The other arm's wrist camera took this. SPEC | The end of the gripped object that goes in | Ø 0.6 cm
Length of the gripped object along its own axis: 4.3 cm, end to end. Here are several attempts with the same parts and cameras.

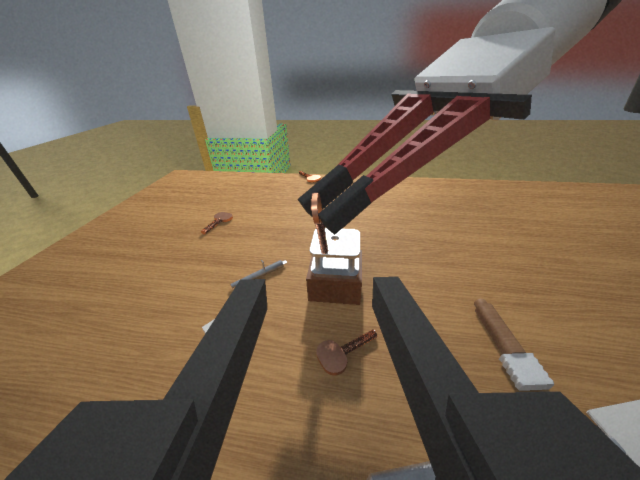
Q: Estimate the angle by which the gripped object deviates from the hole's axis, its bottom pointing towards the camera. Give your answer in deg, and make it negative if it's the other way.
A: 0
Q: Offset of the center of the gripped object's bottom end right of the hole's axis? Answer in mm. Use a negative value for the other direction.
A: -7.5
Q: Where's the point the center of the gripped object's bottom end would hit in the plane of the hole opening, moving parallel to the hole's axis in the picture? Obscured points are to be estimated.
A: (324, 252)
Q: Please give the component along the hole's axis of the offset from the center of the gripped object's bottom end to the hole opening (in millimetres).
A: 0.5 mm

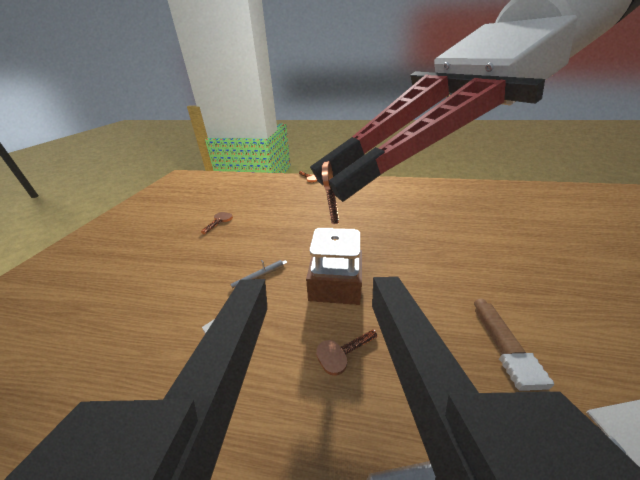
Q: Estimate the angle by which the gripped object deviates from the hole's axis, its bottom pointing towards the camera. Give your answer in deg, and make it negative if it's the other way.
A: 6
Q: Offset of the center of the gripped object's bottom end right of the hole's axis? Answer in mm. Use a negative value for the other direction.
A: 0.2
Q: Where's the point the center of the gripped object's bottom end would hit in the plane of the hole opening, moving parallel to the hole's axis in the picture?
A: (335, 238)
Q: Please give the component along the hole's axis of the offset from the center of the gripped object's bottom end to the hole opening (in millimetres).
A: 13.6 mm

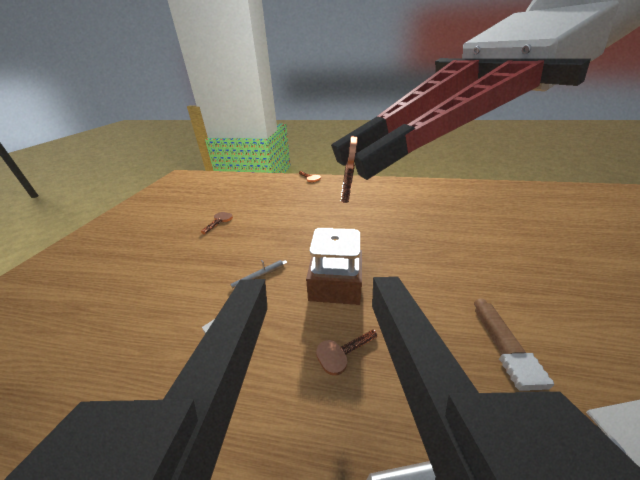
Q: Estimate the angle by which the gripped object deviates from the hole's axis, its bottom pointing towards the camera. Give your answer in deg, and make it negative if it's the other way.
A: -5
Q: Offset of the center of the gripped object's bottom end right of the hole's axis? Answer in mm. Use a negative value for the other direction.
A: 6.6
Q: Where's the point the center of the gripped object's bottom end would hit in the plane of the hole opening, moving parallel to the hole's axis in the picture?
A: (343, 235)
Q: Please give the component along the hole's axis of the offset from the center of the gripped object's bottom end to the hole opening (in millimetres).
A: 29.1 mm

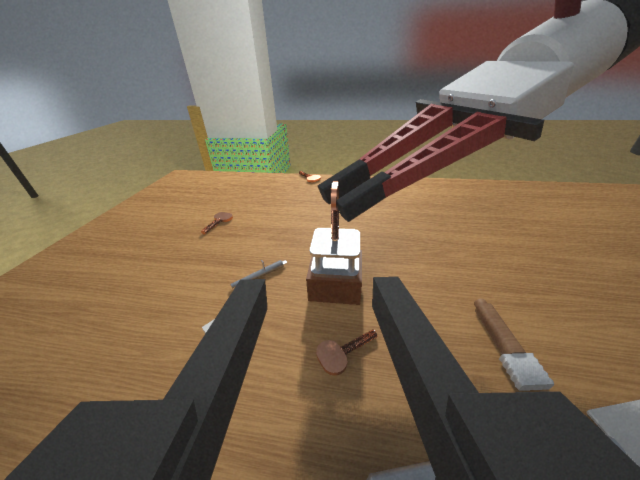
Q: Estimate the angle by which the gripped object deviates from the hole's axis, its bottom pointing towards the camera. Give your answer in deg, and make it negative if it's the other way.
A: 0
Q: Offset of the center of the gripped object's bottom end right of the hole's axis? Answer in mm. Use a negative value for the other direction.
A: 0.0
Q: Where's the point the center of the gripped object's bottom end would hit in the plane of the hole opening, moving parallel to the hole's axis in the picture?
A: (335, 238)
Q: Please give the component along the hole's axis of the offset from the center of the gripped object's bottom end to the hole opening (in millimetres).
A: 0.1 mm

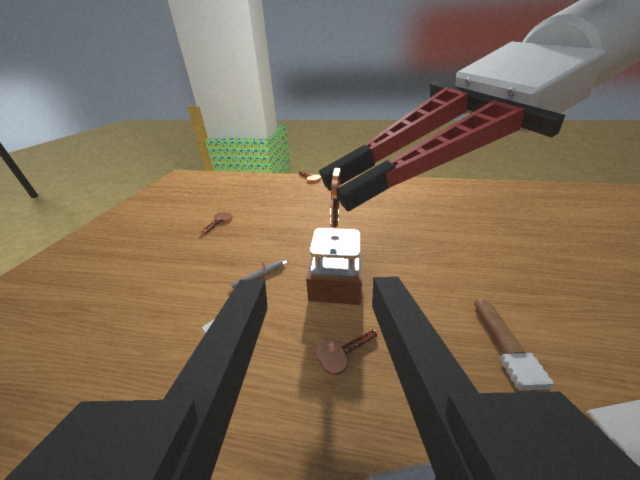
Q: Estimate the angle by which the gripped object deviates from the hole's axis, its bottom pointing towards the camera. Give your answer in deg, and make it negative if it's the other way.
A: -5
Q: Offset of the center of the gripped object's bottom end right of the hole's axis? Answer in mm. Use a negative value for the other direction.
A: -0.8
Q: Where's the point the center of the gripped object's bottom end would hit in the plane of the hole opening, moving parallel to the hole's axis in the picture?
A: (333, 236)
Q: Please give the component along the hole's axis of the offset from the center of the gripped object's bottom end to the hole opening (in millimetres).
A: 10.0 mm

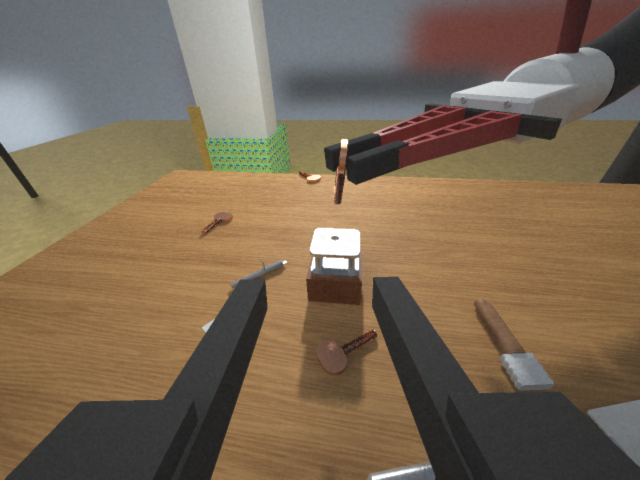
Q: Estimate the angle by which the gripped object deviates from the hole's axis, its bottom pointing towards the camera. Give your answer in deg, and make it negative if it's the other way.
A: -12
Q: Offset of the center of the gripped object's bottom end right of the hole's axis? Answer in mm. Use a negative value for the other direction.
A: 1.4
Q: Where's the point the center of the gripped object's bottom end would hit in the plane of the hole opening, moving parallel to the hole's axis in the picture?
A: (336, 237)
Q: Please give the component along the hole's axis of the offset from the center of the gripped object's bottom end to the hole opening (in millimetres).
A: 29.7 mm

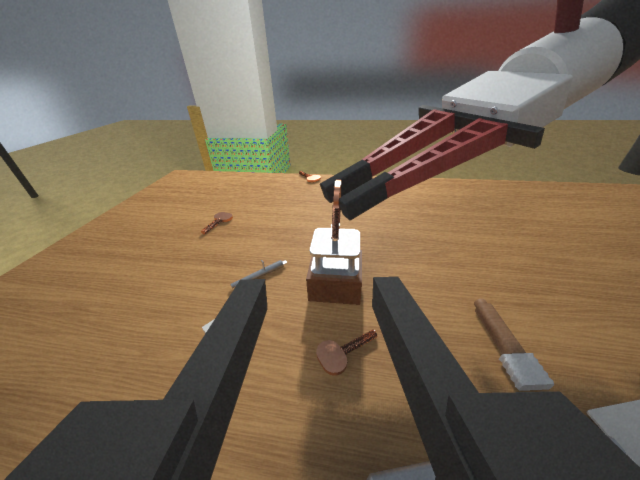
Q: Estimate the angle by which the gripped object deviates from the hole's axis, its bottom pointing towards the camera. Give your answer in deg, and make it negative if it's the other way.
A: 1
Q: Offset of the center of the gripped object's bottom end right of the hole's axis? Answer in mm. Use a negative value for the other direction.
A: 0.0
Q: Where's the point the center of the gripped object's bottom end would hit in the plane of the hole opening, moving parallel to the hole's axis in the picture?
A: (335, 238)
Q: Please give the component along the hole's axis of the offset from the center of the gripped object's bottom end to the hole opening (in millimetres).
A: 1.0 mm

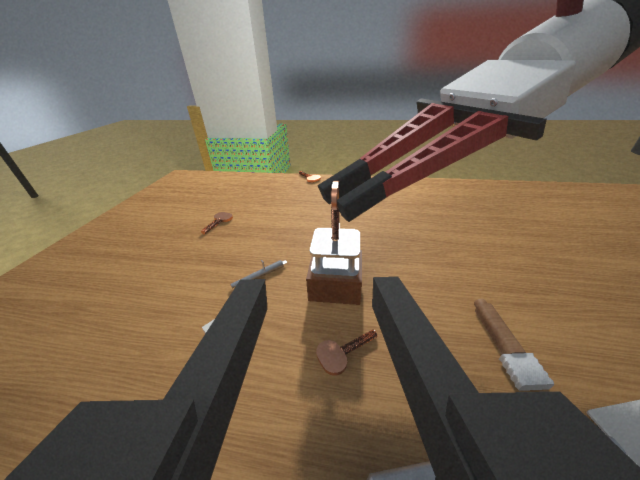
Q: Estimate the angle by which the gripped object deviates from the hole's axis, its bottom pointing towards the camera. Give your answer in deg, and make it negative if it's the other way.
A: 0
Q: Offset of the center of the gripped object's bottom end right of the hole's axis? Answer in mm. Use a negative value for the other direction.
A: 0.2
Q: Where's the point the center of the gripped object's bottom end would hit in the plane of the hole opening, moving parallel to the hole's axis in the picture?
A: (335, 238)
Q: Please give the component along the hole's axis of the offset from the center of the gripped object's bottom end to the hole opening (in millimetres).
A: 0.9 mm
